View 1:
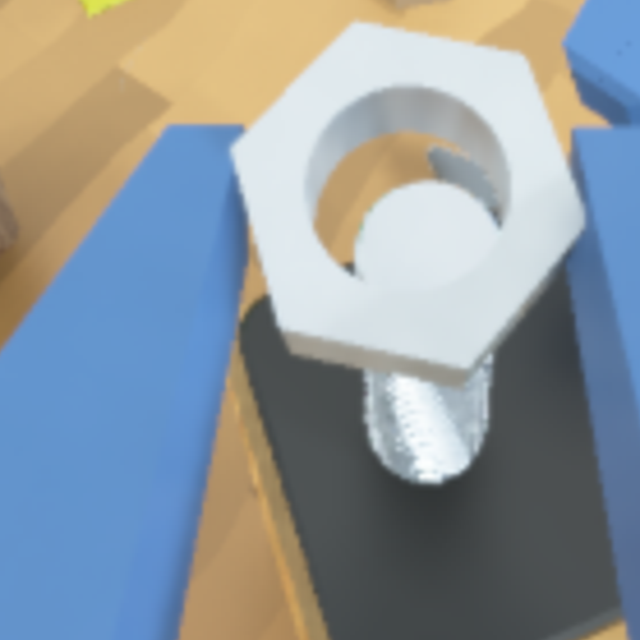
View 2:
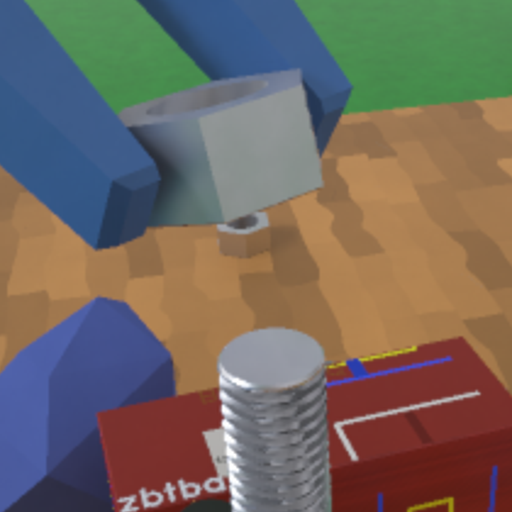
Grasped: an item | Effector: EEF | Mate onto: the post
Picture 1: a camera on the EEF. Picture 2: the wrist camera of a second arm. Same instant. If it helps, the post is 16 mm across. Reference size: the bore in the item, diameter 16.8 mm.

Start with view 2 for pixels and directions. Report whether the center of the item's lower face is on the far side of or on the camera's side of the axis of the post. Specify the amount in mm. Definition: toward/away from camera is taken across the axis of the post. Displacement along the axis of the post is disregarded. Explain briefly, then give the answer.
View 2: leading end at [231, 194], post at [271, 355]
View 1: leading end at [407, 223], post at [428, 244]
Let g be the gap along the axis, d the offset away from view 2's camera, and s the offset to the right in view 2
s ≈ -3.8 mm
In view 2 it looks 22.5 mm out along the axis: 0.83 g + 0.56 d + 0.01 s = 22.5
In view 1 it looks 1.8 mm out along the axis: 0.44 g - 0.71 d + 0.56 s = 1.8
Solving: g = 21.8 mm, d = 8.0 mm
Final answer: far side, 8.0 mm
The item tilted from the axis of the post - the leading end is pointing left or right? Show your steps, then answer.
Leading end at [231, 194]
10 mm back along its center line: [213, 123]
If it were straight, that would be at [225, 125]
The difference has a component of 12.1 px left
At about 7.49 px/mm, that's 12.1 / 7.49 = 1.6 mm
Its upper end leans asin(1.6 / 10) = 9° that way, so its leading end points right
Final answer: right
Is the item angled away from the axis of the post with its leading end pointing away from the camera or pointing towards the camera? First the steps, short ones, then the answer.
If it were straight, the item would be seen about 65° from end-on
It's seen about 76° from end-on
Its upper end leans 76 - 65 = 11° away from the camera, so its leading end points towards the camera
Final answer: towards
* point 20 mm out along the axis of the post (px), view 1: [430, 147]
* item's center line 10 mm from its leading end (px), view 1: [407, 195]
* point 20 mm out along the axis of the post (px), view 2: [262, 230]
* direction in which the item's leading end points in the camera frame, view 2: [0.22, 0.91, 0.36]
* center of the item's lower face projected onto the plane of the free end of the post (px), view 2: [242, 327]
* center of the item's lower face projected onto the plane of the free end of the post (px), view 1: [408, 324]
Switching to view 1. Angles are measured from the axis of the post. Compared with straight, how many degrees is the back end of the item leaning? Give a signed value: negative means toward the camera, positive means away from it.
-14°
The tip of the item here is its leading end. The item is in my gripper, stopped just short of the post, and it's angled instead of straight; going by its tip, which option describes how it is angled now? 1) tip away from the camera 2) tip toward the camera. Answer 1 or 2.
1
